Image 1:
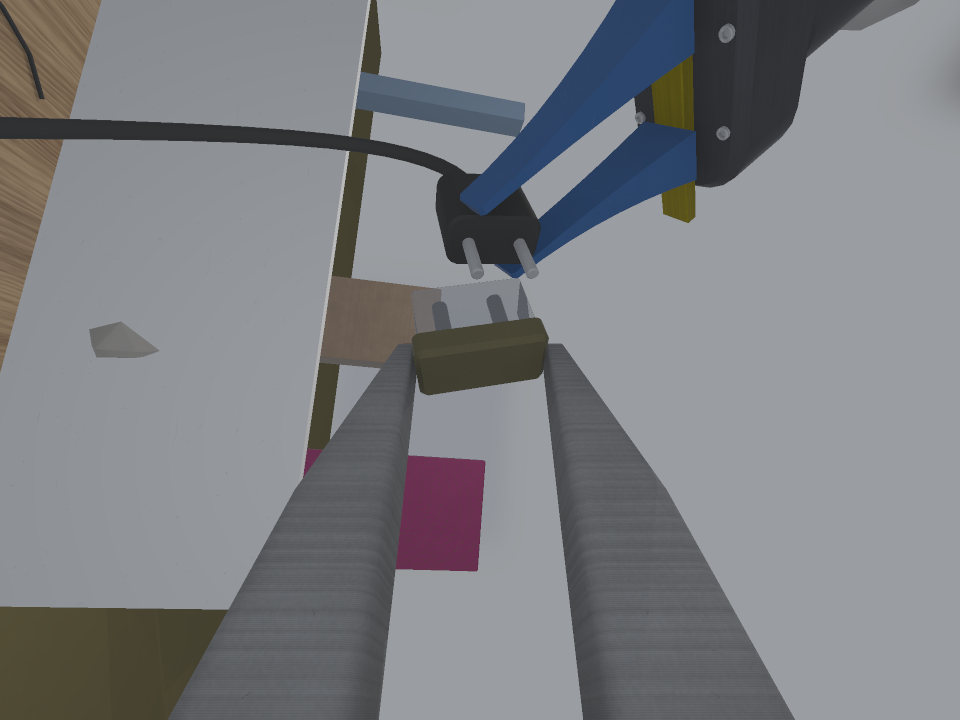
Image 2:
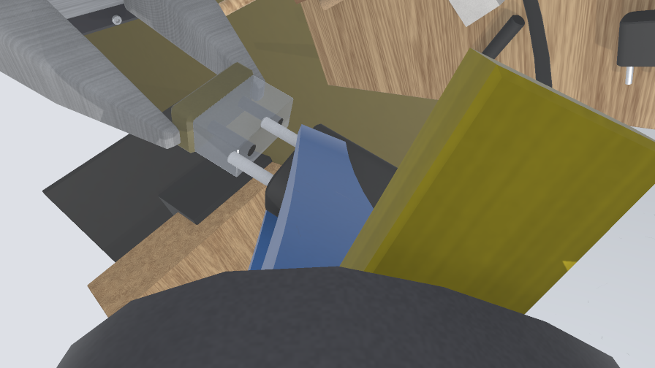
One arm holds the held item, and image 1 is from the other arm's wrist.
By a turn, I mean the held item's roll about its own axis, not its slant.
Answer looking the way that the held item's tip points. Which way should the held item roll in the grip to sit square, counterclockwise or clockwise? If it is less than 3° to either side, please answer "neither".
clockwise
